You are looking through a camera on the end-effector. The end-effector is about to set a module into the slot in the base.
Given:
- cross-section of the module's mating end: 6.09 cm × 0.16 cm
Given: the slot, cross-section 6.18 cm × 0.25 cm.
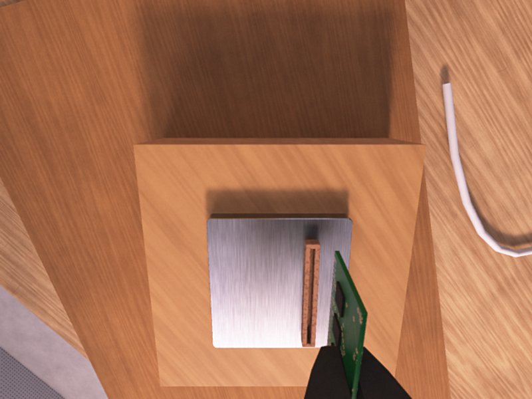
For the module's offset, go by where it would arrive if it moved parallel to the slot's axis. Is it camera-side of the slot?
Yes.

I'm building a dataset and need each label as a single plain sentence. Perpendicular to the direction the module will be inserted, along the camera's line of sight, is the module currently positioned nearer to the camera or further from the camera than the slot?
It is positioned nearer to the camera.

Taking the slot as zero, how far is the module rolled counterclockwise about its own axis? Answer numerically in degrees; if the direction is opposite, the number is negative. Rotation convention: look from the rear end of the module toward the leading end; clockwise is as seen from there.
0
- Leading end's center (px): (331, 315)
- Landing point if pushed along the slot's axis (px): (314, 264)
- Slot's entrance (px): (310, 298)
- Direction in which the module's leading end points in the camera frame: [0.00, -0.34, 0.94]
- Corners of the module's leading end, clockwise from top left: (334, 252), (338, 252), (328, 369), (324, 369)
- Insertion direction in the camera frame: [0.00, -0.26, 0.96]
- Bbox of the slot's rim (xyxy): [306, 249, 315, 343]

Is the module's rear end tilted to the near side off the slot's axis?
No

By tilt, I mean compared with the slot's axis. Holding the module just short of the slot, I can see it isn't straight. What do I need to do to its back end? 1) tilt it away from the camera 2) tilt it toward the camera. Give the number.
2
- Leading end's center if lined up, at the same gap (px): (325, 357)
